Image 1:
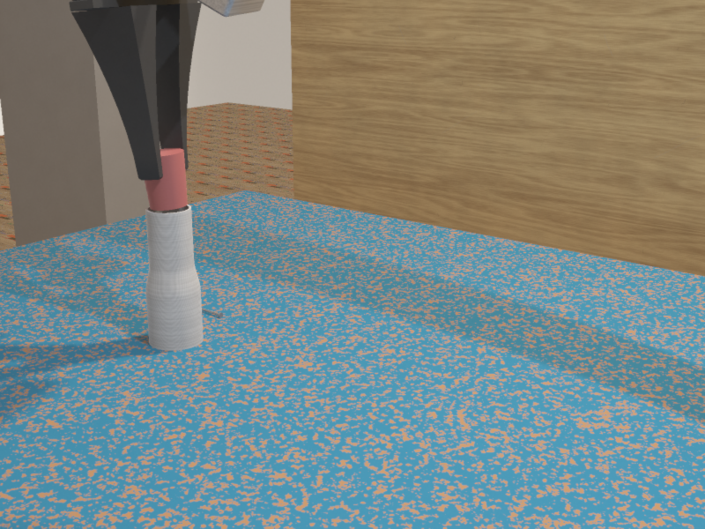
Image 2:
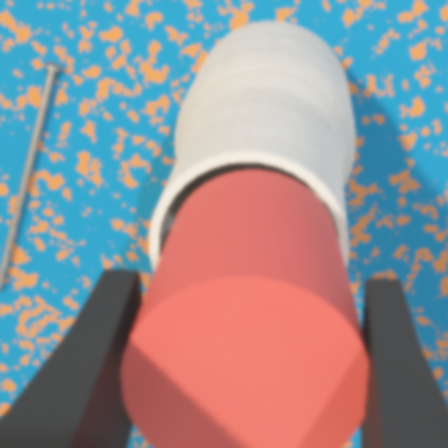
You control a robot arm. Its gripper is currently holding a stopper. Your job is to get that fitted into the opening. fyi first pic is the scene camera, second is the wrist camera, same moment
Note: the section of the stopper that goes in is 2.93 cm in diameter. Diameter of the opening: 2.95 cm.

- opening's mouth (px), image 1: (168, 208)
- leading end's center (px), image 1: (168, 205)
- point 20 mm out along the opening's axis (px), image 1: (166, 181)
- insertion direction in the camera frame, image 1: [0.00, 0.96, 0.29]
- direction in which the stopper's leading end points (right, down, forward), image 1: [0.07, 0.95, 0.29]
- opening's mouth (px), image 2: (248, 250)
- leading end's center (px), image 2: (254, 249)
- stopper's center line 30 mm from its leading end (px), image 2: (248, 349)
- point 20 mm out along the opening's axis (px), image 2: (240, 303)
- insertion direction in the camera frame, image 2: [0.04, -0.47, 0.88]
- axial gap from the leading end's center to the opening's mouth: 2.0 mm
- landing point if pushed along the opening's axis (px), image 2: (254, 244)
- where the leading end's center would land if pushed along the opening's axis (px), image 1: (169, 208)
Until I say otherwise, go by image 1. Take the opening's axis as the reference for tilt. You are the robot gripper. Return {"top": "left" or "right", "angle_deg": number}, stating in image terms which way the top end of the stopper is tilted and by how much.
{"top": "left", "angle_deg": 4}
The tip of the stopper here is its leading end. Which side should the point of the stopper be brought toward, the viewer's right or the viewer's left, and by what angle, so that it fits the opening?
The viewer's left, 4°
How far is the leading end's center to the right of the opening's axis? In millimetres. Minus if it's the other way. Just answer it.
0.3
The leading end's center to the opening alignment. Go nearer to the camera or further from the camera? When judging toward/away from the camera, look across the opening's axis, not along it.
further
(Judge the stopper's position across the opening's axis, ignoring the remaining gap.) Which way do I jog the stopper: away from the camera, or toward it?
away
